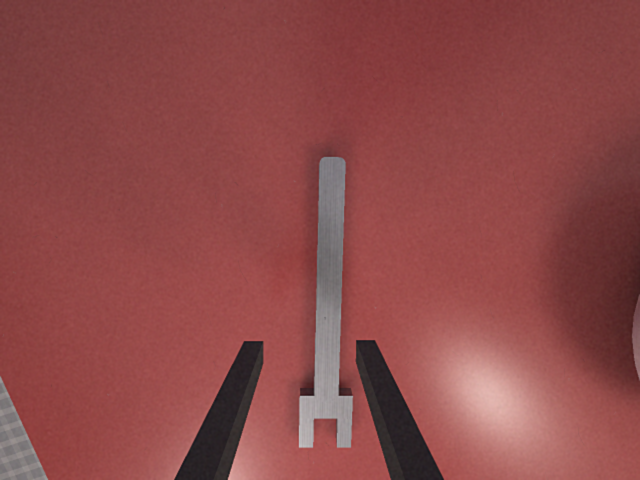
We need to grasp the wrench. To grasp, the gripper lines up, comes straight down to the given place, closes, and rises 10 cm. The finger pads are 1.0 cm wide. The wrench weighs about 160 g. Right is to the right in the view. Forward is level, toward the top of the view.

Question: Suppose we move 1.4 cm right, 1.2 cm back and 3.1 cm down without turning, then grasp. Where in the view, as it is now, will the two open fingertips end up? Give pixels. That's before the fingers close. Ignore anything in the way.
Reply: (299, 346) and (373, 345)

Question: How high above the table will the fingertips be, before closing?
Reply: 1.7 cm

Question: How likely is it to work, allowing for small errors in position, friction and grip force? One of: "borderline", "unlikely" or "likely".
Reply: unlikely

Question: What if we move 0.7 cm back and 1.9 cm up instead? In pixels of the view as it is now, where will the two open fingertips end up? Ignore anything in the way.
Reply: (255, 393) and (363, 391)

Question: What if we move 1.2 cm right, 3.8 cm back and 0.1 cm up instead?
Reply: (291, 437) and (381, 435)

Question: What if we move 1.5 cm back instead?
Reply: (264, 384) and (355, 383)

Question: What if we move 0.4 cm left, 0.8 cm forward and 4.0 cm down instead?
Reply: (266, 303) and (337, 303)

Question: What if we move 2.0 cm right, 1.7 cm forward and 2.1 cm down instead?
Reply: (309, 298) and (389, 297)

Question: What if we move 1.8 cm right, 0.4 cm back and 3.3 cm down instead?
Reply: (307, 328) and (380, 328)

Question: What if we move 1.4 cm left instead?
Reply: (231, 351) and (323, 350)

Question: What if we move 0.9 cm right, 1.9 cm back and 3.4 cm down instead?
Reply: (291, 355) and (363, 354)
